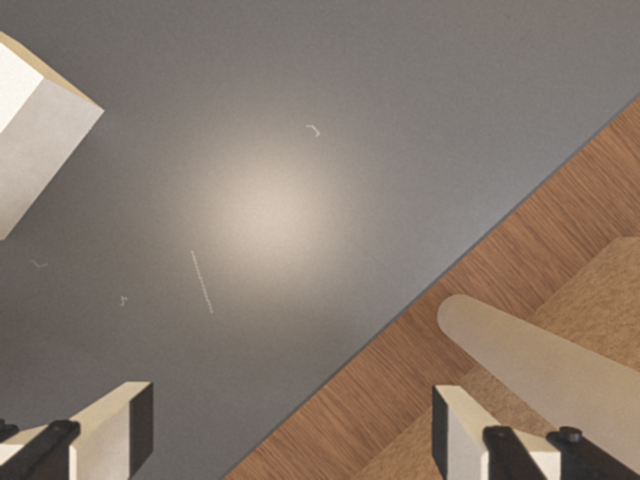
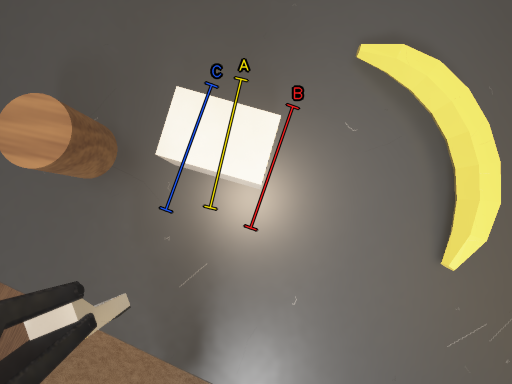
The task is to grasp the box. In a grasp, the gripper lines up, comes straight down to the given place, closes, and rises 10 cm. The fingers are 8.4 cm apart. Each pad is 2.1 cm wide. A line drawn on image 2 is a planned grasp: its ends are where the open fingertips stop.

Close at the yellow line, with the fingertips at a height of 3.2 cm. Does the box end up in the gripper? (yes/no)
yes
